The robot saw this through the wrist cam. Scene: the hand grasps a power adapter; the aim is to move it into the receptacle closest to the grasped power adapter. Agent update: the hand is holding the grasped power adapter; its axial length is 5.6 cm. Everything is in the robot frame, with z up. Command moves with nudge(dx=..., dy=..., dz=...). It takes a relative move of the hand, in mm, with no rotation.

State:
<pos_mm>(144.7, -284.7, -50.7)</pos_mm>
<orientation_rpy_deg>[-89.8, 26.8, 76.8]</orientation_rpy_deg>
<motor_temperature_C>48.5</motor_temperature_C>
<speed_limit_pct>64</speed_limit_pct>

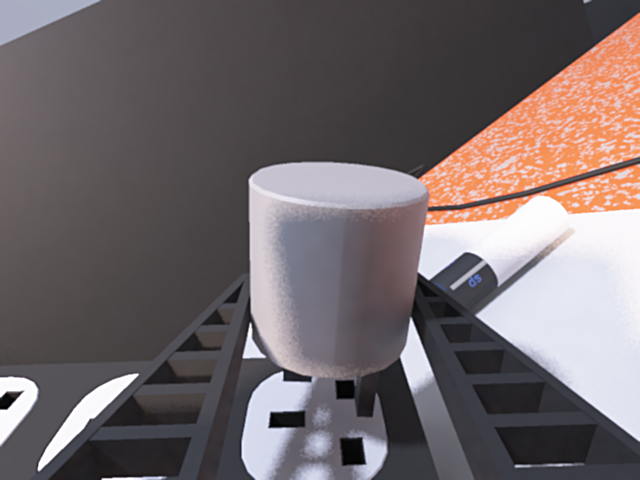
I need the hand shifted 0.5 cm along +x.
nudge(dx=5.0, dy=0.0, dz=0.0)
